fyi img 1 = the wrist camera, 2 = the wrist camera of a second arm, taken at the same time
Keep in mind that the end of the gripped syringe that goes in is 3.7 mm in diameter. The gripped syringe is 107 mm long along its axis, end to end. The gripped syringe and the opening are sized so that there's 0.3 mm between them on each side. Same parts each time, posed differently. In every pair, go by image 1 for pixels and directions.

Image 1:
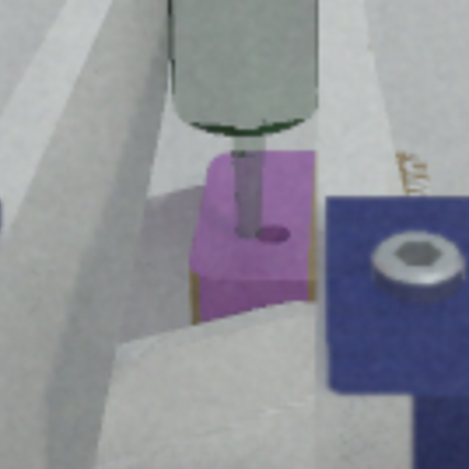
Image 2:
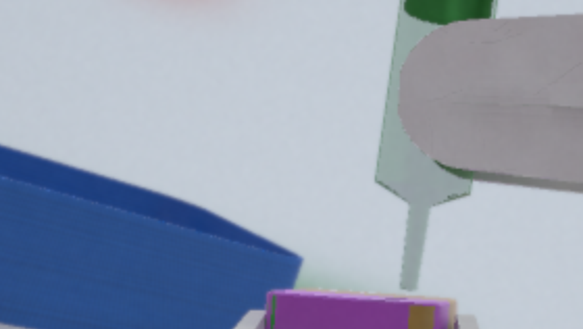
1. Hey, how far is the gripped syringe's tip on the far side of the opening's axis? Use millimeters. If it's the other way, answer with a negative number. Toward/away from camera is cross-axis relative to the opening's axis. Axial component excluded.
-2.5
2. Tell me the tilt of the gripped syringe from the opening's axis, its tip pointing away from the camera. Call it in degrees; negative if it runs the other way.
+4.5
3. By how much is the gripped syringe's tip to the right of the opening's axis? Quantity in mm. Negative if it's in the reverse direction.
-2.7
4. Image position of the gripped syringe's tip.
(249, 232)

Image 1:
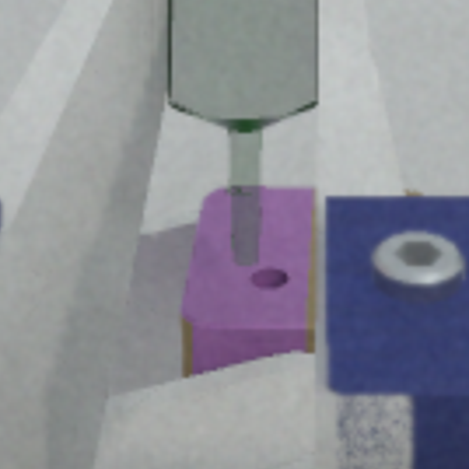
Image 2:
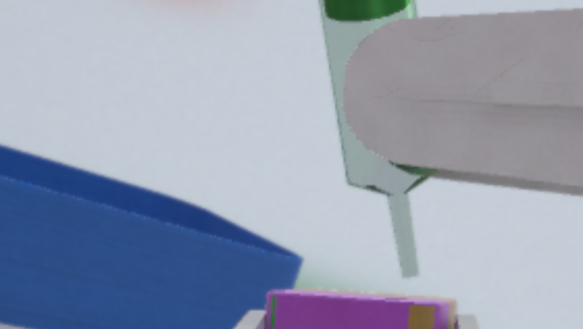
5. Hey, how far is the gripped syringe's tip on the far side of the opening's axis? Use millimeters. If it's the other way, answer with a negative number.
-2.9
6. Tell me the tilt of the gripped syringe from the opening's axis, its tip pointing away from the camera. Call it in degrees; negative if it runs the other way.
-12.8
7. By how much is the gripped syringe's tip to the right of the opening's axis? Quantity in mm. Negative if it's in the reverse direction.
-2.6
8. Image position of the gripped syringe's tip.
(245, 261)
